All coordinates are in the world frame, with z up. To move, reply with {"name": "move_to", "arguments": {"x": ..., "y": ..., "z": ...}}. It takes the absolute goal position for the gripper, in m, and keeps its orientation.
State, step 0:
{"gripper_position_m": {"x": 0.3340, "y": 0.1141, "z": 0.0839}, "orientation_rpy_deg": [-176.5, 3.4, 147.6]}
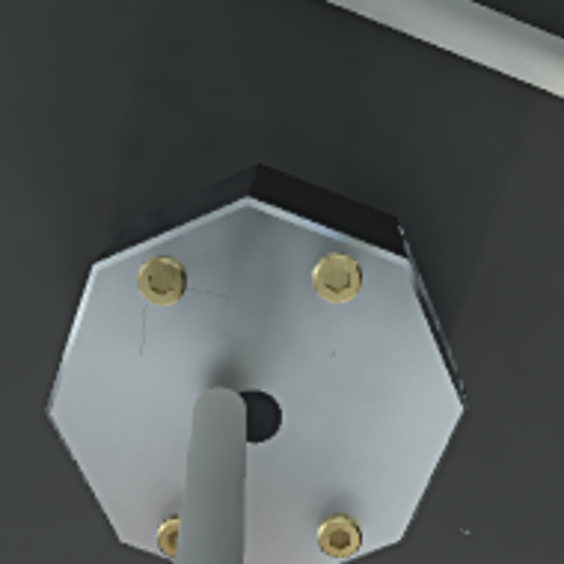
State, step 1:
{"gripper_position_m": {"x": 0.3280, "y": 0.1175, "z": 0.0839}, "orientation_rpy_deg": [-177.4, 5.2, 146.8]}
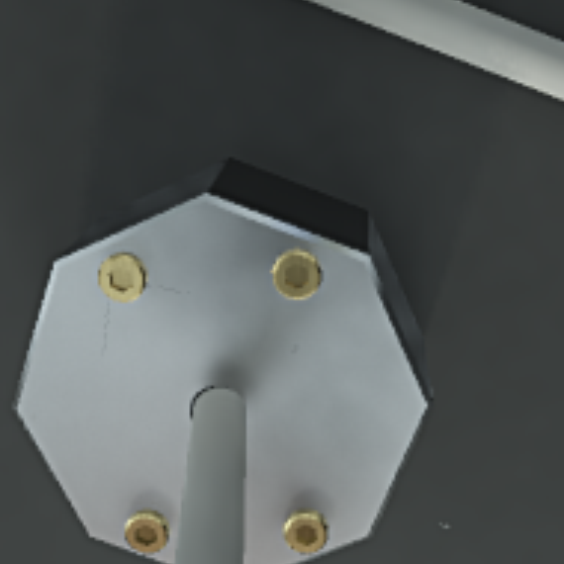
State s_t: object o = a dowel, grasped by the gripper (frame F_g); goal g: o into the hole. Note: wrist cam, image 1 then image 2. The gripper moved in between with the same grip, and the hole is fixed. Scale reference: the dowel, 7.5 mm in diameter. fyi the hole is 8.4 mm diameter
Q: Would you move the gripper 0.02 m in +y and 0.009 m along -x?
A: {"name": "move_to", "arguments": {"x": 0.3190, "y": 0.1375, "z": 0.0839}}
